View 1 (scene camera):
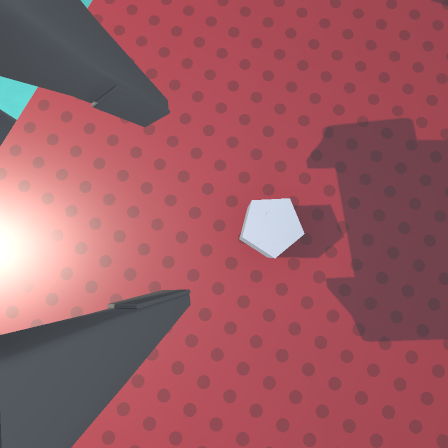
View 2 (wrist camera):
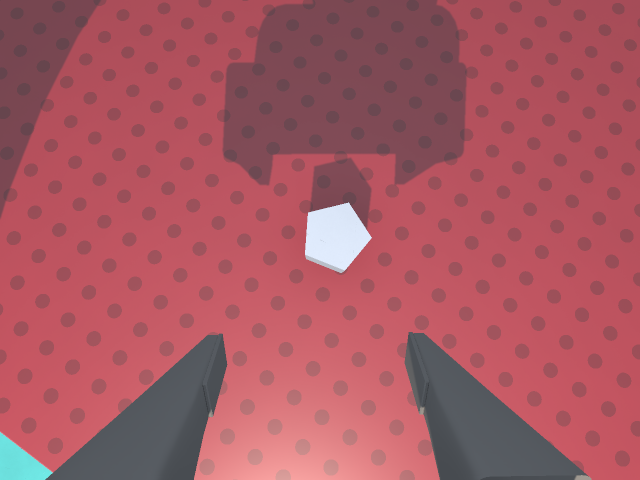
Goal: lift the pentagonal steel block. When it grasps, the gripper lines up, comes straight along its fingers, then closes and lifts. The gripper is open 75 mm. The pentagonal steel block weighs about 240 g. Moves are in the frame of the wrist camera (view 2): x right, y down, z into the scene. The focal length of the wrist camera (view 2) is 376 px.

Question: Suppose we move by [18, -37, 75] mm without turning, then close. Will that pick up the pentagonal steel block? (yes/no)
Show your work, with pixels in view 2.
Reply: Open fingertips: [286, 252] and [408, 252]
Their height above the table: 14 mm
Way in: clear.
The fingers overlap it by 19 mm from their tips.
Width at the pads: 35 mm
Once gripped, the pads press on it about 20° from head-on.
Weight: about 240 g
Center of mass: [334, 238]
The pads can hold that.
Answer: yes

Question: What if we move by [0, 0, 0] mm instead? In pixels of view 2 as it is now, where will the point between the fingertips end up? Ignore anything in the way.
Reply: [316, 347]

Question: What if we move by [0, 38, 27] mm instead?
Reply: [316, 409]

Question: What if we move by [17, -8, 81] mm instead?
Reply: [345, 298]

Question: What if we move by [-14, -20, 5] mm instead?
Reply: [284, 298]
